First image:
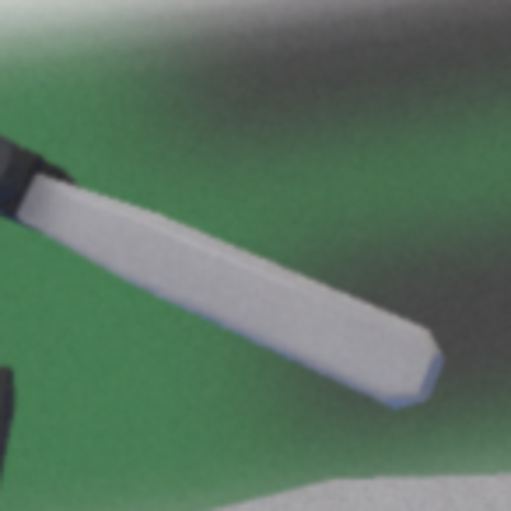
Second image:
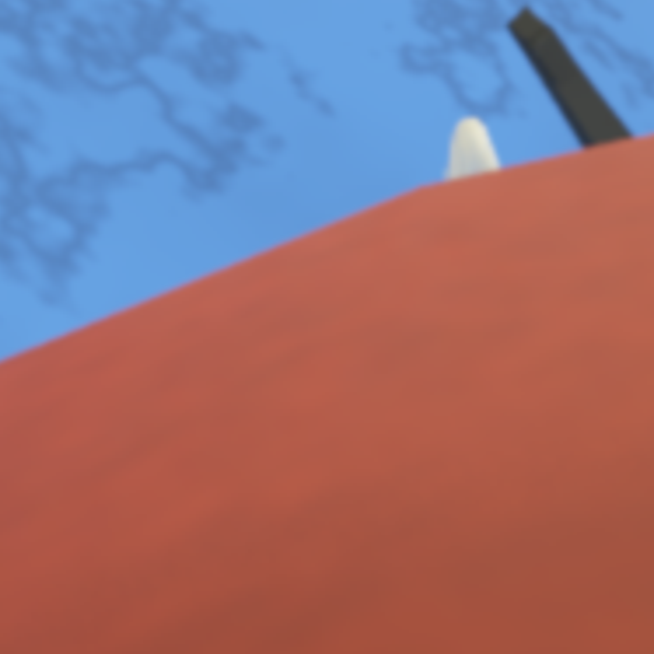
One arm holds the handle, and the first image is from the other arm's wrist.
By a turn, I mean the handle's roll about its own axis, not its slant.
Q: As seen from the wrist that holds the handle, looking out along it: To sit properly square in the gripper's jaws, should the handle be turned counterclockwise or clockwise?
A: Counterclockwise

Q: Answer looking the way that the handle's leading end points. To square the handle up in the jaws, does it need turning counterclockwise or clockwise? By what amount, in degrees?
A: Counterclockwise, 8°

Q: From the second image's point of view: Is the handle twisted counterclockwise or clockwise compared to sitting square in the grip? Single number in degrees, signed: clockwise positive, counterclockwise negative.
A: +8

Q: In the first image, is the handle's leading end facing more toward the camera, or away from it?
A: Toward

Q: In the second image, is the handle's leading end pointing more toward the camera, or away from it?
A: Away

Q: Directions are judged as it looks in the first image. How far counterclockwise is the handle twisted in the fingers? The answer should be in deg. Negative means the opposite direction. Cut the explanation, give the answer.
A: +8
